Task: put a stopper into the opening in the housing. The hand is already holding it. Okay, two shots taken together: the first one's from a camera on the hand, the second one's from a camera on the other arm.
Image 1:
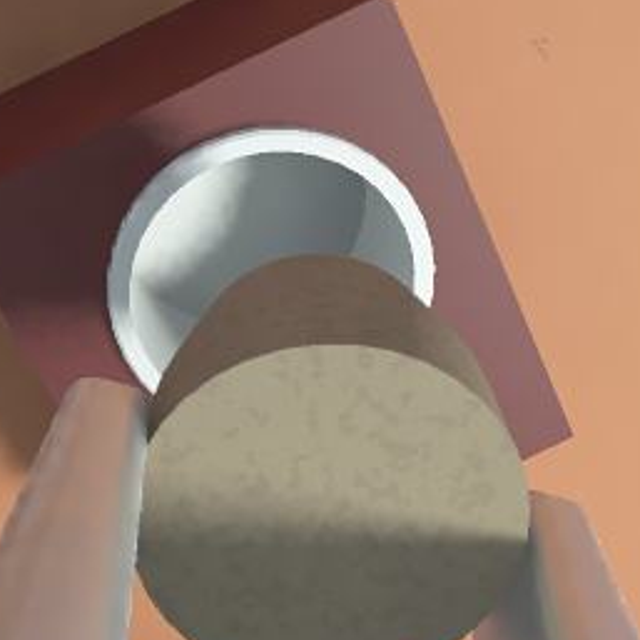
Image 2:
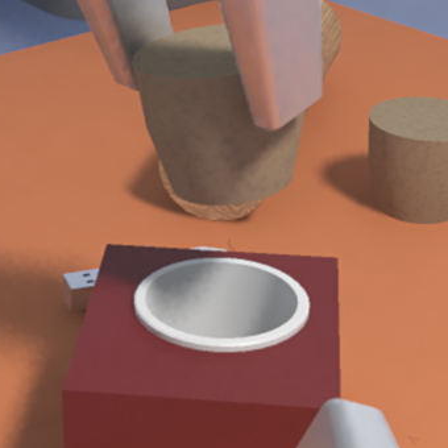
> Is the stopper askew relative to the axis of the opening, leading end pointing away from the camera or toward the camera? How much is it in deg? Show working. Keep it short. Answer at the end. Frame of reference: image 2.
If it were straight, the stopper would be seen about 65° from end-on
It's seen about 67° from end-on
Its back end leans 67 - 65 = 2° away from the camera, so its leading end points toward the camera
Answer: Toward, 2°
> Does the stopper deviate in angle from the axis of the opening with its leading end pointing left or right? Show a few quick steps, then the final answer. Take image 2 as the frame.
Leading end at (232, 180)
20 mm back along its center line: (222, 86)
If it were straight, that would be at (235, 87)
The difference has a component of 13.9 px left
At about 5.14 px/mm, that's 13.9 / 5.14 = 2.7 mm
Its back end leans asin(2.7 / 20) = 8° that way, so its leading end points right
Answer: Right
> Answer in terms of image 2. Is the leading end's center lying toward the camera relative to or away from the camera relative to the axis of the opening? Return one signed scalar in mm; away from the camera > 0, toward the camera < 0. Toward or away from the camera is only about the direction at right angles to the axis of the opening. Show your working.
Image 2: leading end at (232, 180), opening at (221, 298)
Image 1: leading end at (316, 369), opening at (274, 289)
Let g be the gap along the axis, d the offset away from image 2's camera, and s the offset to the right in image 2
s ≈ 1.2 mm
In image 2 it looks 23.9 mm out along the axis: 0.87 g + 0.5 d = 23.9
In image 1 it looks 8.6 mm out along the axis: 0.42 g - 0.9 d - 0.11 s = 8.6
Solving: g = 26.1 mm, d = 2.5 mm
Answer: +2.5
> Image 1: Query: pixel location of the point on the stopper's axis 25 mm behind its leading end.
(328, 508)
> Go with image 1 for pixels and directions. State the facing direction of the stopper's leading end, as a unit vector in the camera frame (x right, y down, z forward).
[-0.05, -0.46, 0.89]
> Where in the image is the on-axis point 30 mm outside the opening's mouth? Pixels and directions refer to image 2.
(226, 167)
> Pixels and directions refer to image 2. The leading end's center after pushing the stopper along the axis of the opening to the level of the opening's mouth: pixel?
(227, 293)
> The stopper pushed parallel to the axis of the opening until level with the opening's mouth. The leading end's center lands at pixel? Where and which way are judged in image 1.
(274, 267)
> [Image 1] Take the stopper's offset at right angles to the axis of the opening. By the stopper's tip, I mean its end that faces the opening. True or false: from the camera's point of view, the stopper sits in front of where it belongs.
True
